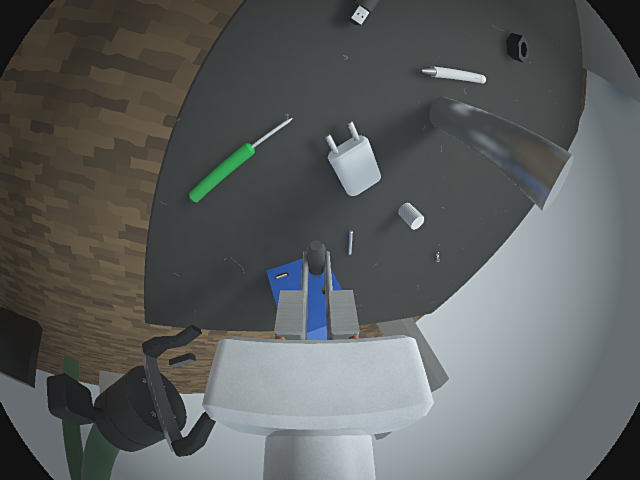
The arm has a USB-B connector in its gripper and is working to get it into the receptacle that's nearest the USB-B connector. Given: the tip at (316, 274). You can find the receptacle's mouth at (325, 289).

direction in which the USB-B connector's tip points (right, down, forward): [-0.01, 0.50, 0.87]
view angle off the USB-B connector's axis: 21 deg
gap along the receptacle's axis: 30.8 mm
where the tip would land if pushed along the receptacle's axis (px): (318, 292)
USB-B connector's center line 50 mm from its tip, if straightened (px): (310, 232)
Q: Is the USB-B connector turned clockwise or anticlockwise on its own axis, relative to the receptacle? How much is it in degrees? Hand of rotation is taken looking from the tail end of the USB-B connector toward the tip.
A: Unclear from this view: probably between 27 deg clockwise and 5 deg anticlockwise. A closer look or another angle would help.
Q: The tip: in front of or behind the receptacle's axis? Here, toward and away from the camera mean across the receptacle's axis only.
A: in front
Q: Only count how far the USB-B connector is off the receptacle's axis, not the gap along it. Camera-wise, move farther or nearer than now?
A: Farther
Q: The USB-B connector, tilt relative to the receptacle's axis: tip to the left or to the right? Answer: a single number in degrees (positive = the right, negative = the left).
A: -3
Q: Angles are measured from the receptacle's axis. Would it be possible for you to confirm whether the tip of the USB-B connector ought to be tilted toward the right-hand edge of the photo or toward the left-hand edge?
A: It ought to be tilted toward the right-hand edge.
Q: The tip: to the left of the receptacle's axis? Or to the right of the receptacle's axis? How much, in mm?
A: left, 6.7 mm
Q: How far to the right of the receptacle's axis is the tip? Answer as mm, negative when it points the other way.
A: -6.7
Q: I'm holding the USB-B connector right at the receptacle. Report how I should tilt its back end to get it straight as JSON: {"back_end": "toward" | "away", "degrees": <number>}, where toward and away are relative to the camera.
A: {"back_end": "away", "degrees": 13}
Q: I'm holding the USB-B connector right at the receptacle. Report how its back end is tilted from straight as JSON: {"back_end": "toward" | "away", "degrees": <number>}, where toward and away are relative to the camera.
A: {"back_end": "toward", "degrees": 13}
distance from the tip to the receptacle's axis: 7.1 mm
